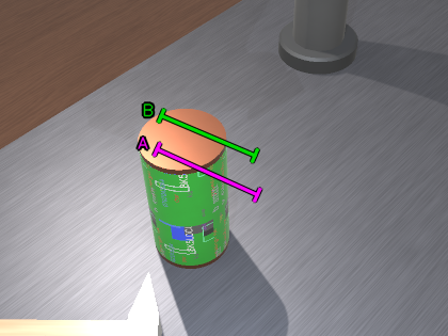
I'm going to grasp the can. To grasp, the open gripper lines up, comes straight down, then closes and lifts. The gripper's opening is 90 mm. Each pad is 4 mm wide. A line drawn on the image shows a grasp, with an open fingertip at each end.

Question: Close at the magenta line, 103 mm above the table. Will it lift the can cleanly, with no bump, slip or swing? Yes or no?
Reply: No
